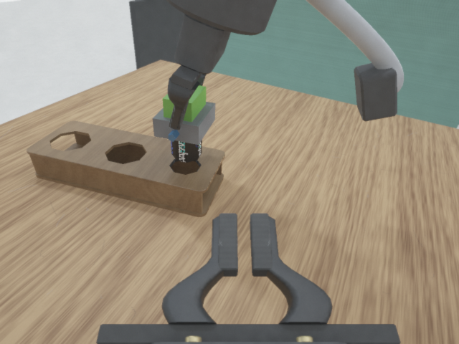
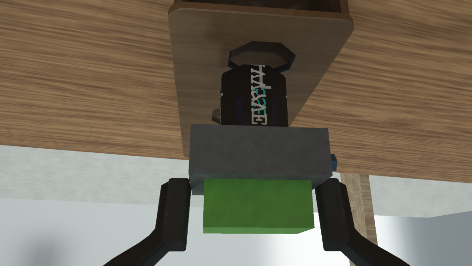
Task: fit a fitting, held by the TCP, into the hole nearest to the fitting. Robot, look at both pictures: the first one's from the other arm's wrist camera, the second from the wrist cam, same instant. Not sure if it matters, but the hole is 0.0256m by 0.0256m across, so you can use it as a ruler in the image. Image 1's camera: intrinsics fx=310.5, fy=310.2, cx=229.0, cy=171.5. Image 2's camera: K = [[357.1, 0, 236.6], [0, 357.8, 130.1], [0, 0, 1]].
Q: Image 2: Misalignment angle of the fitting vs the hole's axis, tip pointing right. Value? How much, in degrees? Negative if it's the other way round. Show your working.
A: Tip at [252, 80]
50 mm back along its center line: [254, 204]
If it were straight, that would be at [254, 204]
The difference has a component of 0.0 px left
At about 2.8 px/mm, that's 0.0 / 2.8 = 0.0 mm
Its rear end leans asin(0.0 / 50) = 0° that way
Answer: 0
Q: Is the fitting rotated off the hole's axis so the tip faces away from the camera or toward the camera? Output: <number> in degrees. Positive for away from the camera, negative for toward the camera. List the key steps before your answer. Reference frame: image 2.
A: If it were straight, the fitting would be seen about 61° from end-on
It's seen about 61° from end-on
Its rear end leans 61 - 61 = 0°
Answer: 0
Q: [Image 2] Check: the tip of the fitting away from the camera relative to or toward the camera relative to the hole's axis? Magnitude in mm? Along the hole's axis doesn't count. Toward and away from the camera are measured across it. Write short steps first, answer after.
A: Image 2: tip at [252, 80], hole at [260, 60]
Image 1: tip at [186, 154], hole at [185, 165]
Let g be the gap along the axis, d the offset away from image 2's camera, and s the offset to the right in image 2
s ≈ -3.8 mm
In image 2 it looks 7.7 mm out along the axis: 0.85 g + 0.53 d + 0.01 s = 7.7
In image 1 it looks 1.5 mm across the axis (right is positive): -0.97 d - 0.23 s = 1.5
Solving: g = 9.5 mm, d = -0.6 mm
Answer: toward, 0.6 mm
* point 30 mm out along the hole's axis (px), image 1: [184, 136]
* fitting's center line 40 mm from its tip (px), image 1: [185, 114]
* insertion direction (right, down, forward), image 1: [-0.06, 0.80, 0.59]
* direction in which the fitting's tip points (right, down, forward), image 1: [-0.06, 0.80, 0.59]
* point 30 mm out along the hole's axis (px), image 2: [262, 127]
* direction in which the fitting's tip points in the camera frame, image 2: [0.00, -0.93, 0.36]
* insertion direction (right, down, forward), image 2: [0.00, -0.93, 0.36]
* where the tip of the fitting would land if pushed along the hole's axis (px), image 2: [251, 60]
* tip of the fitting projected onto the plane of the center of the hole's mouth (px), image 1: [187, 162]
